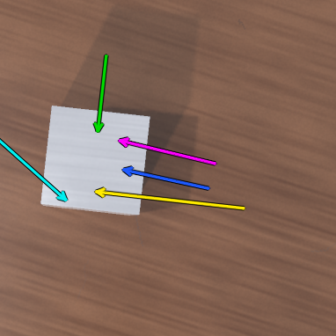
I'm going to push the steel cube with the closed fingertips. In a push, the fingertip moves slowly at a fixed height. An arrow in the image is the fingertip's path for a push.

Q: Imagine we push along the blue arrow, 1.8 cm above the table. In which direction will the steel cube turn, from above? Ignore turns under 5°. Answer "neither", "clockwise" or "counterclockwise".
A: neither
